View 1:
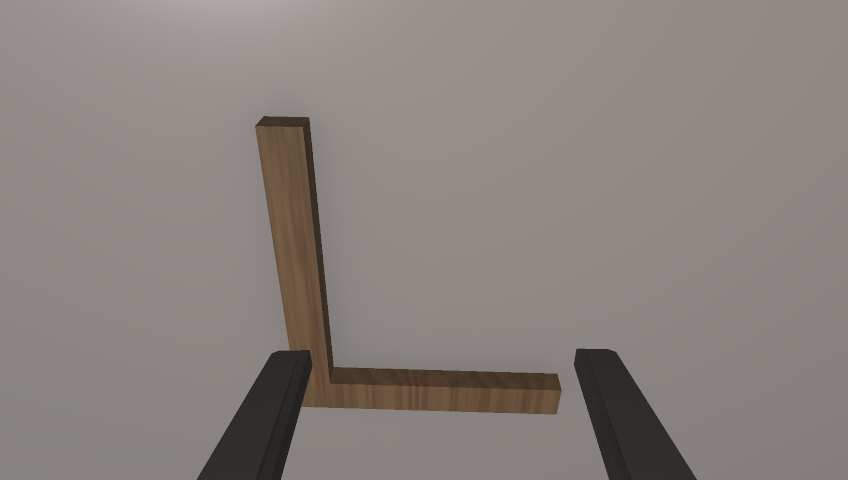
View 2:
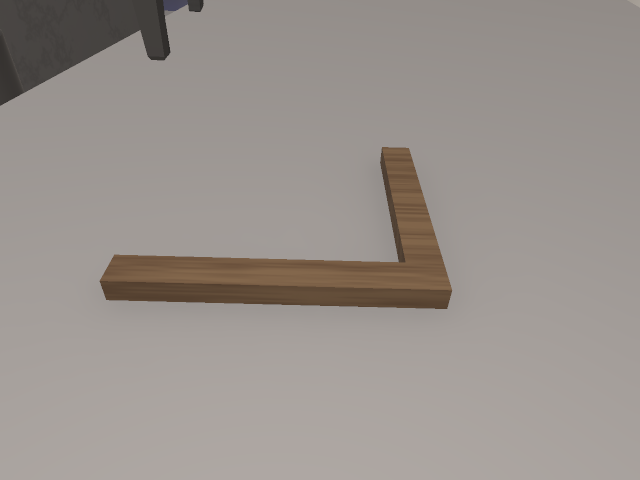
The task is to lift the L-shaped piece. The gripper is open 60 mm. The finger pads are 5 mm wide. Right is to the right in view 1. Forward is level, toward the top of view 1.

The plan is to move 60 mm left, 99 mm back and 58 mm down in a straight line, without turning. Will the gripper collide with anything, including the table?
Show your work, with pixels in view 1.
Path of the gripper's tip: [442, 356] to [294, 429]
Height above the table: 84 mm to 26 mm
Nothing is in the way.
Answer: No.
